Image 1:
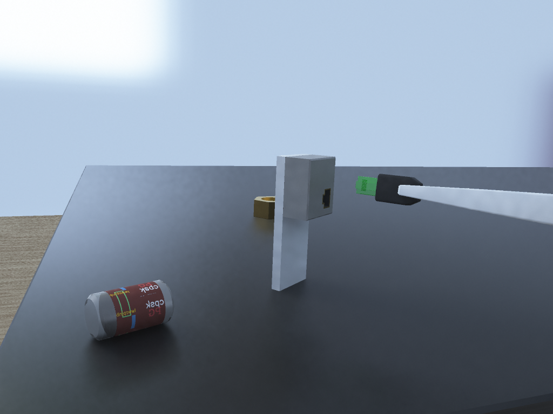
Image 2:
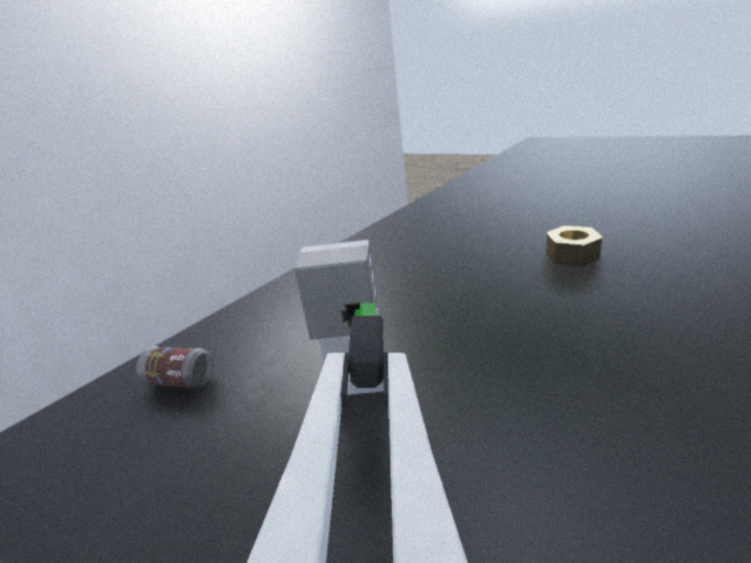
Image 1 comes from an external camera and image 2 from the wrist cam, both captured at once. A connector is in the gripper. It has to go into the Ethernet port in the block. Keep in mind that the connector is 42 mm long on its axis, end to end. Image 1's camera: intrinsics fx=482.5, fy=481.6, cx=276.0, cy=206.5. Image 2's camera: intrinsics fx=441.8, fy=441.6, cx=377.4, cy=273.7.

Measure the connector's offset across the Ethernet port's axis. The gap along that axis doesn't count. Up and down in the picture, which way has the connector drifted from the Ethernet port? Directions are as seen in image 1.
Up
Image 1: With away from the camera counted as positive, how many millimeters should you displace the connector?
-6 mm
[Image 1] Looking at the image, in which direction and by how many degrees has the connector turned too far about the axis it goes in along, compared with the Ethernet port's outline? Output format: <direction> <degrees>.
clockwise 7
